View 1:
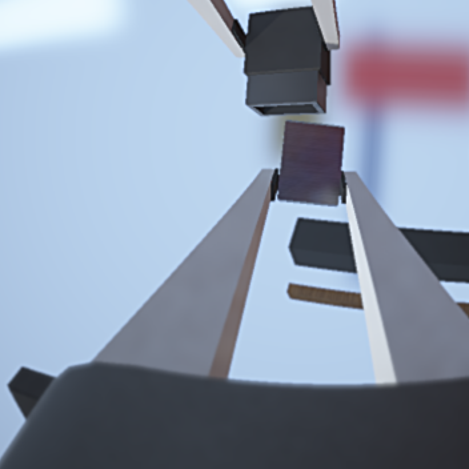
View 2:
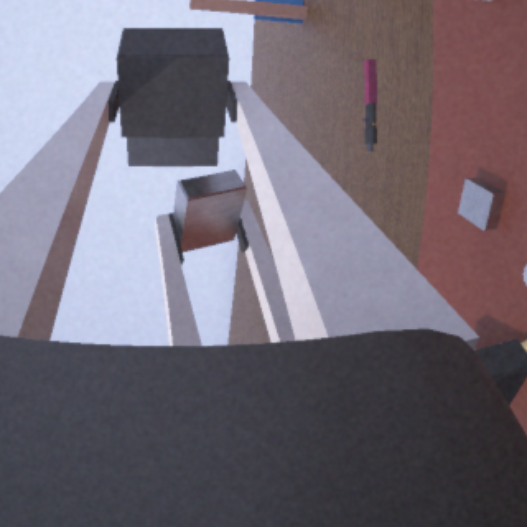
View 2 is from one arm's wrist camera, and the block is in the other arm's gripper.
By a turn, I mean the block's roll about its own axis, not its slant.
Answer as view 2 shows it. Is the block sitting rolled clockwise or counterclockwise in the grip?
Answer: counterclockwise
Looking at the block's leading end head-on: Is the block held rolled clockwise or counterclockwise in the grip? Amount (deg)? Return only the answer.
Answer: counterclockwise, 5 deg
